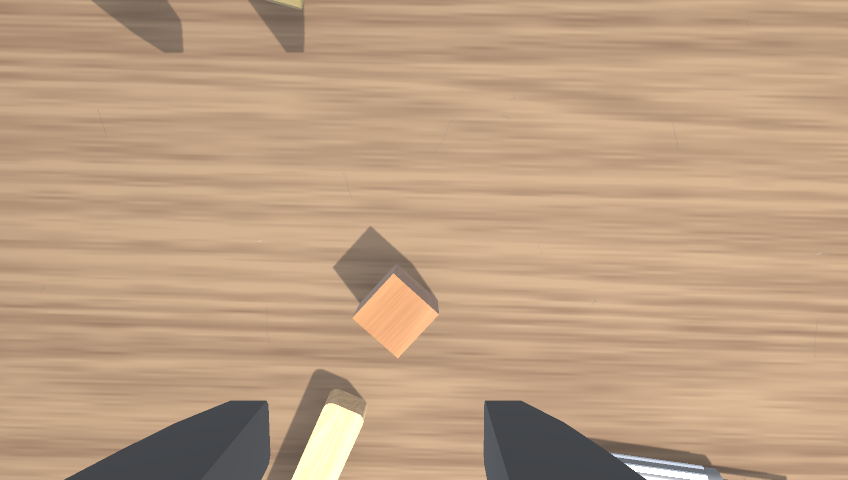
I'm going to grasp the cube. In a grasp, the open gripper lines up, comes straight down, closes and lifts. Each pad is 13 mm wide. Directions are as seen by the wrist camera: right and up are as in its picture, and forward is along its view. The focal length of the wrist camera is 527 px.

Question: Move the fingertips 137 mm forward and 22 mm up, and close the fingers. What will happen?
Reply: It slips out as the fingers close.
